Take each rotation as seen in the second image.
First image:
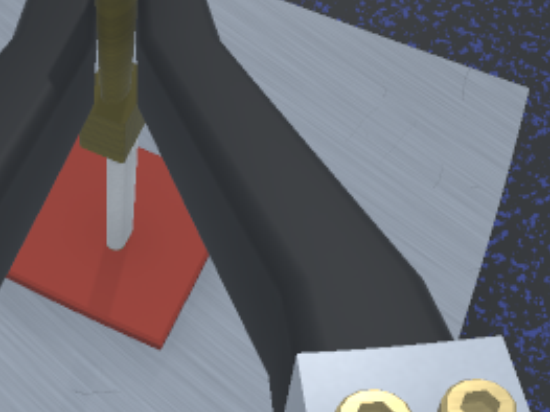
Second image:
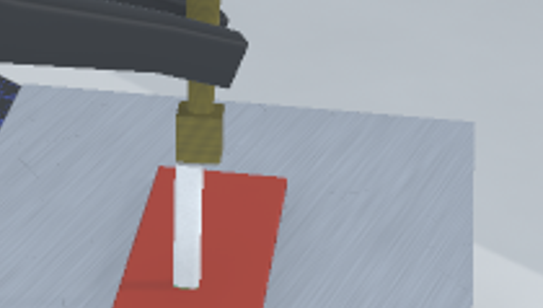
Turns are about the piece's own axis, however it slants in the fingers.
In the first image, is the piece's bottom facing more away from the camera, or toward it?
Away
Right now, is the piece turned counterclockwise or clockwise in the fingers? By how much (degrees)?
24° clockwise
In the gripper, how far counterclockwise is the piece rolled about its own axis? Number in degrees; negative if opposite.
-24
